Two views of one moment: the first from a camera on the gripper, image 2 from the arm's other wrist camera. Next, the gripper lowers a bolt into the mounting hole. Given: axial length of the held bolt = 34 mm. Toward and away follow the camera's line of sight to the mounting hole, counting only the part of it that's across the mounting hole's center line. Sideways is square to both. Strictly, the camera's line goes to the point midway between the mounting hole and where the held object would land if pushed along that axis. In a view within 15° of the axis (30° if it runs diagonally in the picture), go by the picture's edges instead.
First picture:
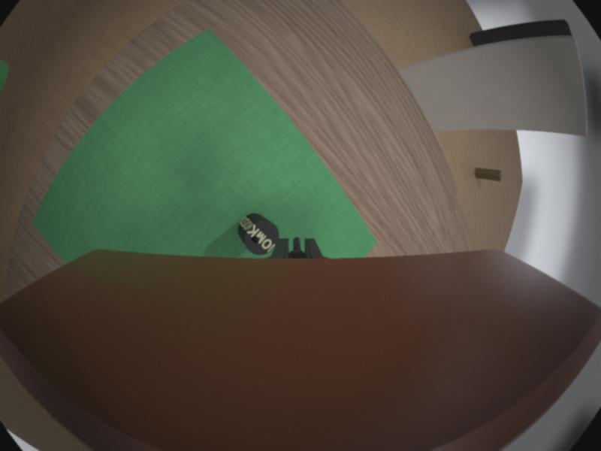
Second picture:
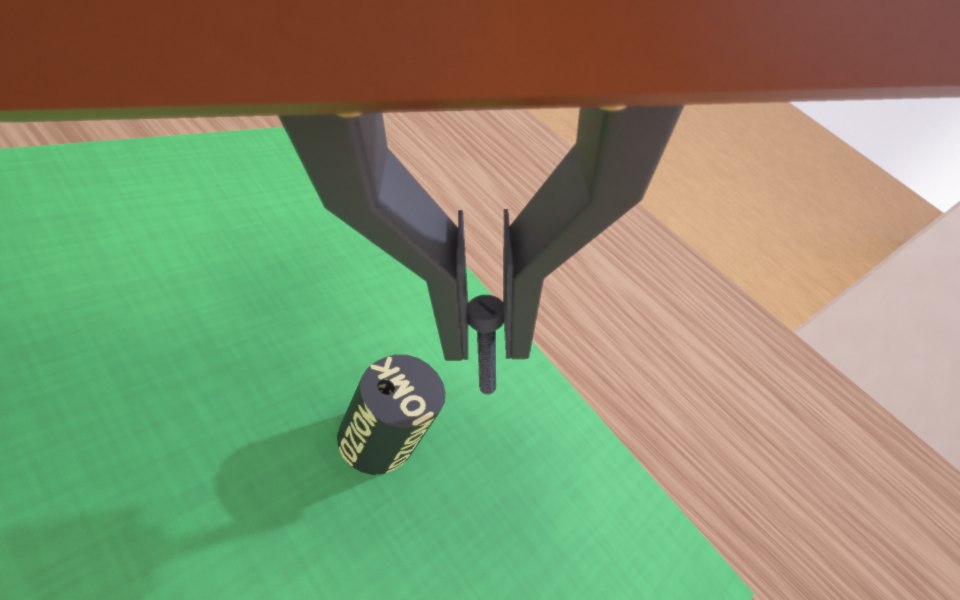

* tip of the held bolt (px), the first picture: (296, 240)
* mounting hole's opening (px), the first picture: (255, 239)
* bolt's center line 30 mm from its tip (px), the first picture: (296, 256)
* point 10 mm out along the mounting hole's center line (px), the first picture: (258, 243)
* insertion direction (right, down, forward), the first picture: [-0.41, -0.21, 0.89]
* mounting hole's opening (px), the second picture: (386, 386)
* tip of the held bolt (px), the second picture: (487, 387)
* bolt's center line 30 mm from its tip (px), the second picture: (486, 318)
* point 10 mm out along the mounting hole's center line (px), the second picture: (396, 367)
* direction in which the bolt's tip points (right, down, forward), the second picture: [0.02, 0.68, 0.73]
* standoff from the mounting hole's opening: 11.0 mm
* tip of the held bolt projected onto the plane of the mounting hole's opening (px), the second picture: (473, 407)
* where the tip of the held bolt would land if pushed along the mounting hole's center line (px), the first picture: (290, 236)

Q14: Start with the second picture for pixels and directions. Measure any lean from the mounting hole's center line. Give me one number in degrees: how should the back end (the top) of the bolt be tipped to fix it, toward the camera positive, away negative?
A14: -10.8°

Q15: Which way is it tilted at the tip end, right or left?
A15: right

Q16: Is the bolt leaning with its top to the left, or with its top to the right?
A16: Top to the left

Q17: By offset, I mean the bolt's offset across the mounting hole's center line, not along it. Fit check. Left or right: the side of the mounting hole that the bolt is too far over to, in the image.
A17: Right

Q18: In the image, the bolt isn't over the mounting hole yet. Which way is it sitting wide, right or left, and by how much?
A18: Right, 24.7 mm

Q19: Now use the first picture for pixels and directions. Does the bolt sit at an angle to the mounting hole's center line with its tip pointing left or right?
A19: right

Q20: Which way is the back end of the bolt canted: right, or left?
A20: It's canted left.
